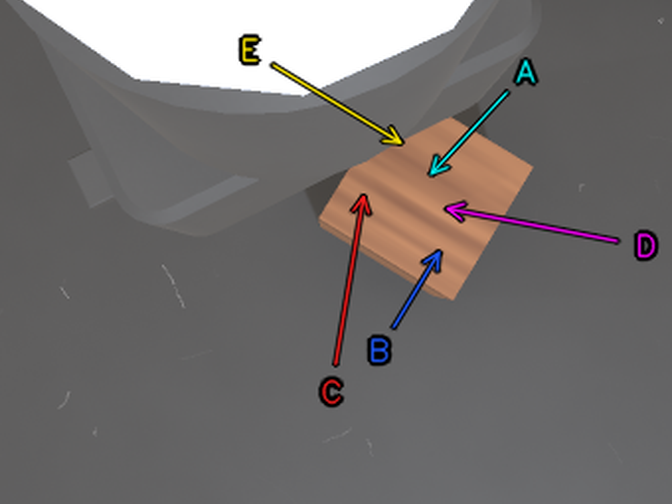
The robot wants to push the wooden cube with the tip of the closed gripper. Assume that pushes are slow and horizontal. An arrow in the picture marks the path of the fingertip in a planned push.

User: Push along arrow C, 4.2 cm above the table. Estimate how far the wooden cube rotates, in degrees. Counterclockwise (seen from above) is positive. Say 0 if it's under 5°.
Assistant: -31

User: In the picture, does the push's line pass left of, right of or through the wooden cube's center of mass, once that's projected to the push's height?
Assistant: Left of it

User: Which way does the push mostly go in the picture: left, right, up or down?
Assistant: up

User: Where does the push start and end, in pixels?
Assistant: From [335, 364] to [363, 196]
